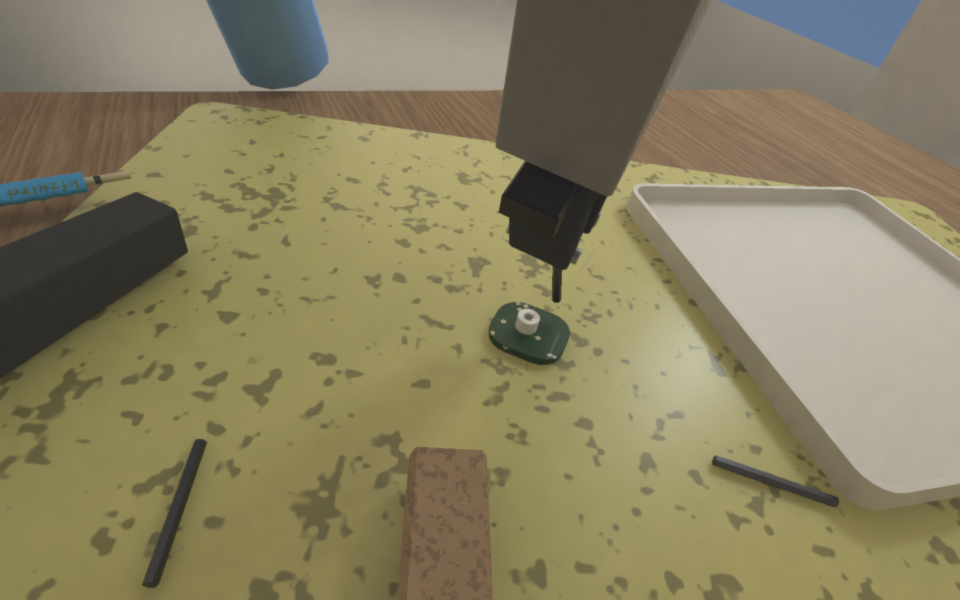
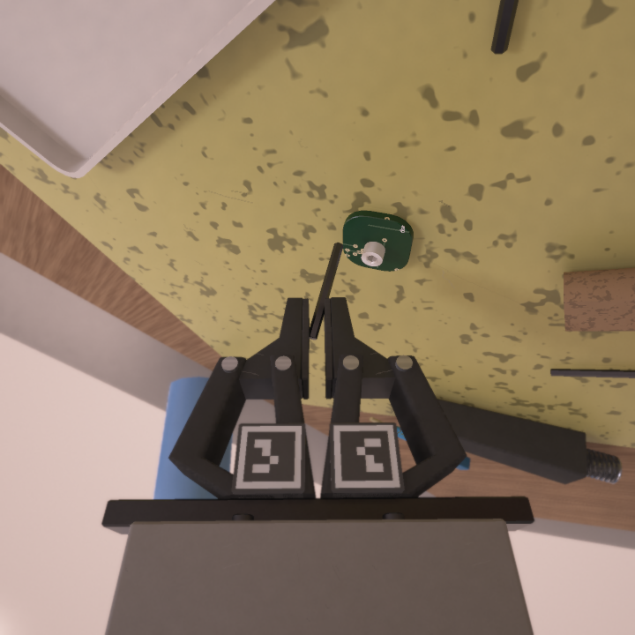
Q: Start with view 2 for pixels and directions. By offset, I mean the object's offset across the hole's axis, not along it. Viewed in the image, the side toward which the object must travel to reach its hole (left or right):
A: Right

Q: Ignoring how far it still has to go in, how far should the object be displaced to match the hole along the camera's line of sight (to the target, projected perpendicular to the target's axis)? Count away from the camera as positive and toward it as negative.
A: +4.1 mm

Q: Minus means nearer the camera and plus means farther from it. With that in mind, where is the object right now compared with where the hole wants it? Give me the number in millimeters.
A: -4.1 mm

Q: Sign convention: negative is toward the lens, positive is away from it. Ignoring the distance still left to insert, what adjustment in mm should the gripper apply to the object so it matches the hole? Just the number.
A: 4.1

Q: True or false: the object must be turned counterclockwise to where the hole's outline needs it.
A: False

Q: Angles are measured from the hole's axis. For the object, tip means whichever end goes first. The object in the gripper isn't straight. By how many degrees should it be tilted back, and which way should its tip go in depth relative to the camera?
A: 12°, tip away from the camera

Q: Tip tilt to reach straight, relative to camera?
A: 12° away from the camera.

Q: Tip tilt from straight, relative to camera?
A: 12° toward the camera.
